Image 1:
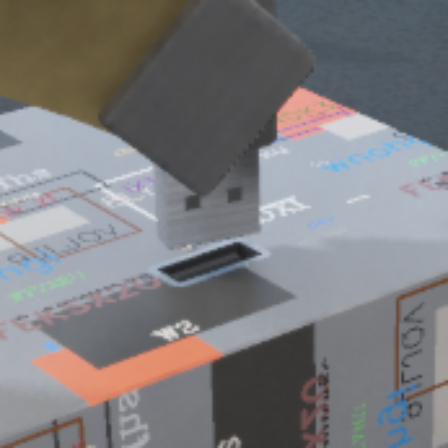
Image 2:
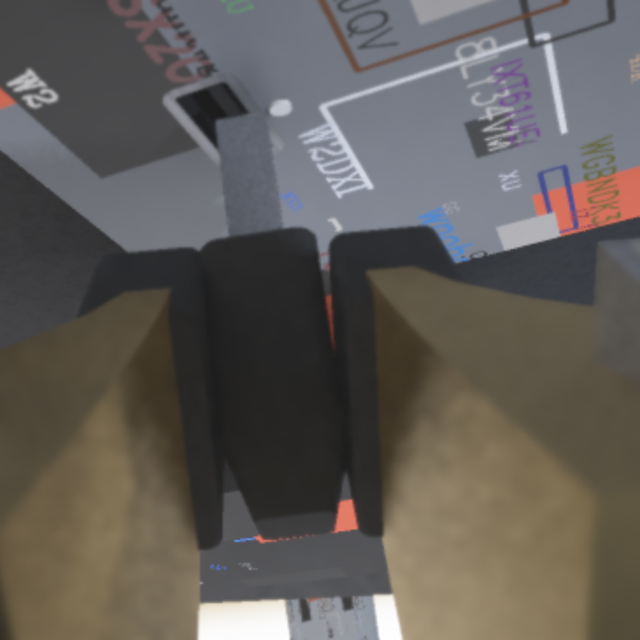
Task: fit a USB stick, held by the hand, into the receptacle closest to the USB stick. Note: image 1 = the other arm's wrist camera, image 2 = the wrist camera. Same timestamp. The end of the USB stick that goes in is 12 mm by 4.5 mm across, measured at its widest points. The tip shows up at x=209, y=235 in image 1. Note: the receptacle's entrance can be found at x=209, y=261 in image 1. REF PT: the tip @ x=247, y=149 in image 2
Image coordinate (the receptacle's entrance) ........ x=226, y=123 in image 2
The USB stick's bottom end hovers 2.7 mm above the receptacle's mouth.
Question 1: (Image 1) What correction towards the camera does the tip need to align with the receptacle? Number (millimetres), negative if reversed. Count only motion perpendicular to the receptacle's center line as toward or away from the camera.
1.7
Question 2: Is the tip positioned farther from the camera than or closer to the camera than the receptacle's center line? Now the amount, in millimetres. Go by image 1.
Farther, 1.7 mm
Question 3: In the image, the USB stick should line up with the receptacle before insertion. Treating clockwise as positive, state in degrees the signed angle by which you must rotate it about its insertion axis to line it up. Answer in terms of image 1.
-15.5°
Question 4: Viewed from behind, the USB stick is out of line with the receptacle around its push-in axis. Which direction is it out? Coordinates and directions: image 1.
Clockwise
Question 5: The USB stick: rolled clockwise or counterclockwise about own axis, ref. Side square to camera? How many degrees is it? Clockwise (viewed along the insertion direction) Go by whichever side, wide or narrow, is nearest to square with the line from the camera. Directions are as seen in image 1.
Counterclockwise, 19.4°
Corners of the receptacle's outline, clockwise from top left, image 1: x=156, y=269, x=238, y=241, x=263, y=254, x=179, y=283
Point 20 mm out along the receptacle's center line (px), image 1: x=203, y=104
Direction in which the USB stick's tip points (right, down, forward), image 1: [0.02, 0.85, 0.53]
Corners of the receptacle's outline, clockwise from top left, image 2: x=173, y=97, x=225, y=80, x=274, y=146, x=226, y=161
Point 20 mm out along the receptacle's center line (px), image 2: x=251, y=325
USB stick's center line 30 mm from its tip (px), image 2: x=288, y=469
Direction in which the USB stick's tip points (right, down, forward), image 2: [-0.10, -0.94, 0.34]
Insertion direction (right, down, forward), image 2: [-0.11, -0.94, 0.34]
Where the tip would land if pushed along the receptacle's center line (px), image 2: x=243, y=124
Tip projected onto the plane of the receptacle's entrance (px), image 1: x=209, y=256
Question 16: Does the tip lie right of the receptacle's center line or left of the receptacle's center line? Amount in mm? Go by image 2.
Right, 1.6 mm
